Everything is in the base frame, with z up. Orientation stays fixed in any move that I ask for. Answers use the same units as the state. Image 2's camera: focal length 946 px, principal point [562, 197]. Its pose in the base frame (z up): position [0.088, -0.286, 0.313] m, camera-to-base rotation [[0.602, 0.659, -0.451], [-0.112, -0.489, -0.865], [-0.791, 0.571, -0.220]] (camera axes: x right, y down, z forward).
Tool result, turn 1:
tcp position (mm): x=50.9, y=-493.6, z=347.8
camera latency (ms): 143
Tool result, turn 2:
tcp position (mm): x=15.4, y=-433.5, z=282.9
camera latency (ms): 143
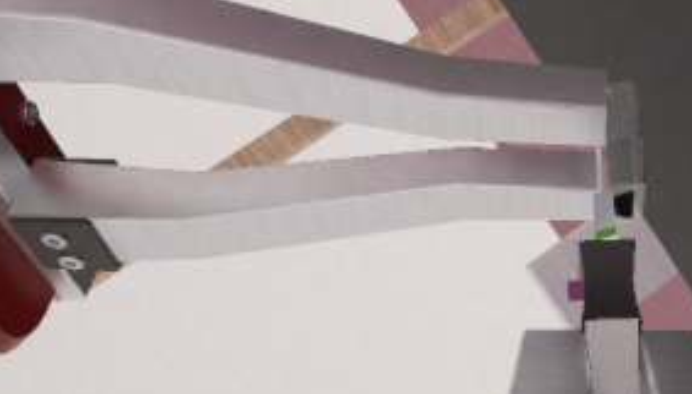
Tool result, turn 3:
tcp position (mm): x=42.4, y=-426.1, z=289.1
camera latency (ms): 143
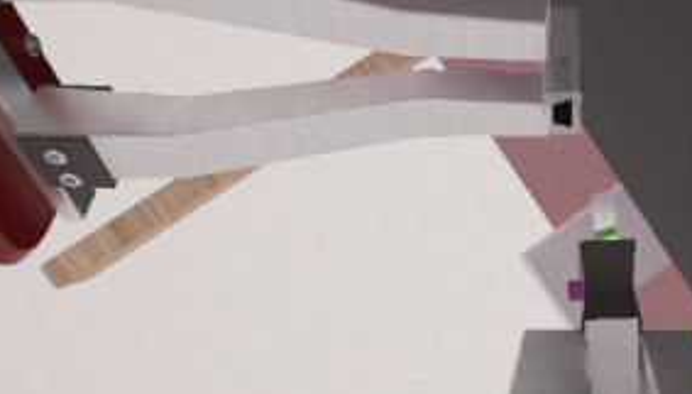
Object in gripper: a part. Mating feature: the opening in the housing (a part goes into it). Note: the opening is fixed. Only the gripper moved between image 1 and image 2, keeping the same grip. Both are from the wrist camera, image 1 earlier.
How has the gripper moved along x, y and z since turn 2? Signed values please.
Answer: x=27.0, y=7.4, z=6.2
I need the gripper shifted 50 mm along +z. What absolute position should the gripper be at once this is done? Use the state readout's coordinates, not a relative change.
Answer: x=42.4, y=-426.1, z=339.1
